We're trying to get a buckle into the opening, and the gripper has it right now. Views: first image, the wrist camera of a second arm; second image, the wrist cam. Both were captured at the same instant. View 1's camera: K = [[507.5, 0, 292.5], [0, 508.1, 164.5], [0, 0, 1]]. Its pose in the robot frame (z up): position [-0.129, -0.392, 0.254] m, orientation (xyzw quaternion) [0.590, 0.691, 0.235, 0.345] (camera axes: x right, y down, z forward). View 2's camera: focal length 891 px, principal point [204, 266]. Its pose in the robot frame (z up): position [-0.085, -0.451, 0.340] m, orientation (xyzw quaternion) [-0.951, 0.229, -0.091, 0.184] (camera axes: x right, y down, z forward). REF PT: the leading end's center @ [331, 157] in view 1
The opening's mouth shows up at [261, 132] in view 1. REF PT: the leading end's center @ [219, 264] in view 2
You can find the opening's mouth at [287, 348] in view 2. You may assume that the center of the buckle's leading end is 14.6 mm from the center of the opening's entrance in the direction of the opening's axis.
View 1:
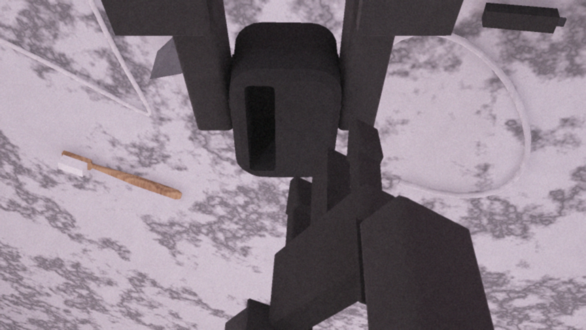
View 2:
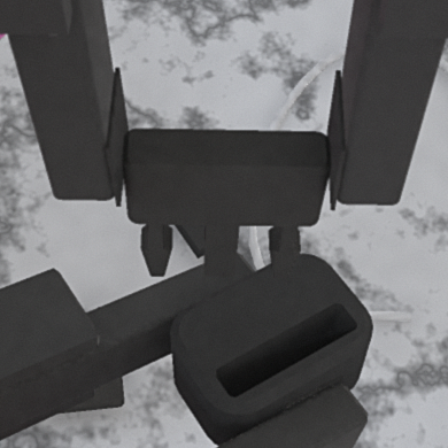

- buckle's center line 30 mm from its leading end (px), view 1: [330, 262]
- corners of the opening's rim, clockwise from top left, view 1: [243, 85], [274, 86], [275, 171], [249, 170]
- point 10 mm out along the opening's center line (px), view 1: [259, 159]
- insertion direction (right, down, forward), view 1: [0.00, -0.76, 0.65]
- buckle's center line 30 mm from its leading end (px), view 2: [225, 179]
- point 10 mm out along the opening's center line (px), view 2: [290, 325]
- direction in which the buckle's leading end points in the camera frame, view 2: [-0.02, 0.51, 0.86]
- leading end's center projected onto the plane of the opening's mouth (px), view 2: [218, 300]
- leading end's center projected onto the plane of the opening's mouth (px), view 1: [328, 117]
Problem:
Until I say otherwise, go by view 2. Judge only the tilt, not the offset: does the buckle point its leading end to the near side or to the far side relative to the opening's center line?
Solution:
far side
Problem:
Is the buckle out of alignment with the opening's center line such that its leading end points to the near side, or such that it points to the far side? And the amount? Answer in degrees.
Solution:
far side, 3 degrees
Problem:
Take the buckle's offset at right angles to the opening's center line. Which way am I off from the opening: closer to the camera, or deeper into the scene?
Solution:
Deeper into the scene.
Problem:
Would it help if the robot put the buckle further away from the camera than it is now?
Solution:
No
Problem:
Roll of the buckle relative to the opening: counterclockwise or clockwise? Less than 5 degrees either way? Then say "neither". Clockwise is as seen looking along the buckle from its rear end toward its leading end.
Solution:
clockwise
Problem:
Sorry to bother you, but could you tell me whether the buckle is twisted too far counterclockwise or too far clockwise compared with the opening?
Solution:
Clockwise
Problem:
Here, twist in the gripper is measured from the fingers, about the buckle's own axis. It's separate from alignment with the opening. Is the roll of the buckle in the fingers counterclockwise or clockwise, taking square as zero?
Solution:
counterclockwise
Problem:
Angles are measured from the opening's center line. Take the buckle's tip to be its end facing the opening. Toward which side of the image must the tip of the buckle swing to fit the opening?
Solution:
Right
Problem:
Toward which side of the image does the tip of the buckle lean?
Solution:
Left
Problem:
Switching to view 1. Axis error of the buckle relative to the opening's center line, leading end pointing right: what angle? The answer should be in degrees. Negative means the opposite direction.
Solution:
3
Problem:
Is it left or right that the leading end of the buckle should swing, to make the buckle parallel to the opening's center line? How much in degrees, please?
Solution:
left, 3 degrees
